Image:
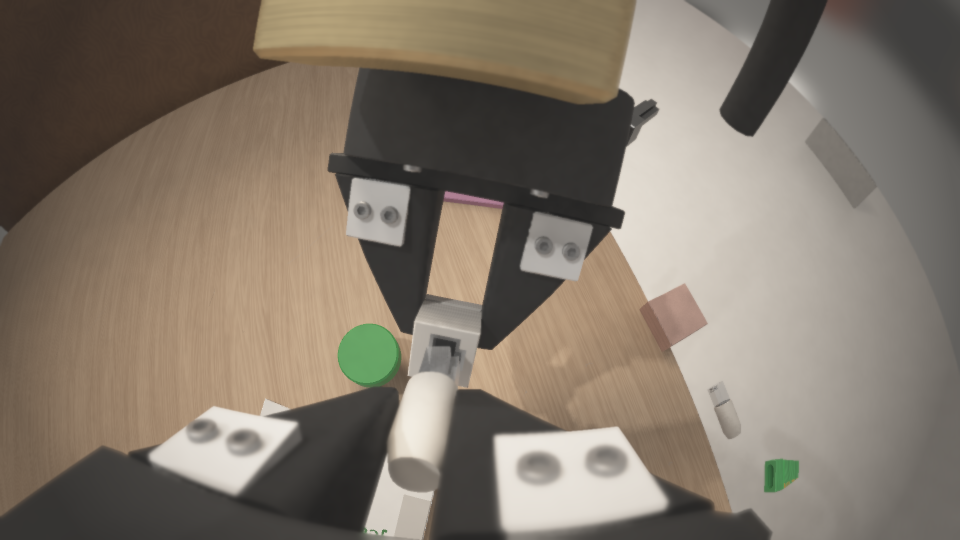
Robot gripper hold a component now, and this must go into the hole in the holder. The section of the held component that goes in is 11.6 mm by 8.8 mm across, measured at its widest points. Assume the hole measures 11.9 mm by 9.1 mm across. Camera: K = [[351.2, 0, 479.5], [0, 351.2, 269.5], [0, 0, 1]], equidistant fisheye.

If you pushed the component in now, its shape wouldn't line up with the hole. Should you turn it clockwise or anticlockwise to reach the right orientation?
Turn it clockwise.
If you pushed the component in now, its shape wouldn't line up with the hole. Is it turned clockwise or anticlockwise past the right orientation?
It's turned anticlockwise past it.
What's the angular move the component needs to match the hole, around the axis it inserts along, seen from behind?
14 degrees clockwise
